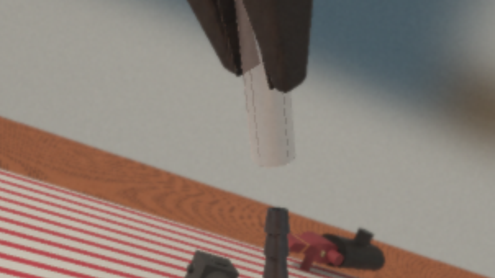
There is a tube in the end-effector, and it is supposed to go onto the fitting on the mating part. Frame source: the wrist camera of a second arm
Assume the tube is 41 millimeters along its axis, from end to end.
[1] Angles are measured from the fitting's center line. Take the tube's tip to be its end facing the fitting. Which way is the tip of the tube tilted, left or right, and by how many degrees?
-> Right, 5.9 degrees
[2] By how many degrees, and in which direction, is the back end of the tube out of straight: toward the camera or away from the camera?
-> 21.8°, toward the camera
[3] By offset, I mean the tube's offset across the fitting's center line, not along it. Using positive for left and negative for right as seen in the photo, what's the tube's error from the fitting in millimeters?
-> +1 mm
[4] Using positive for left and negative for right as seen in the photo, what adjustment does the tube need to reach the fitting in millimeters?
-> -1 mm
